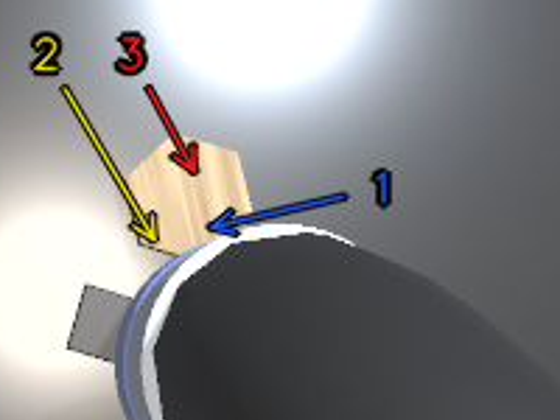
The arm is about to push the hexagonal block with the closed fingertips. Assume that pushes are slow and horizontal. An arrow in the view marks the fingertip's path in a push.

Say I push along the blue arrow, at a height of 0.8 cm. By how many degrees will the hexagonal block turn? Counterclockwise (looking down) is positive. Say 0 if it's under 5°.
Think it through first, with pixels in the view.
The push goes from (344, 196) to (211, 227).
In the view, it goes mostly left.
The center of mass is at (187, 199).
The push's line passes below the center of mass.
Pushing left, below the center of mass, turns it clockwise.
Answer: -34
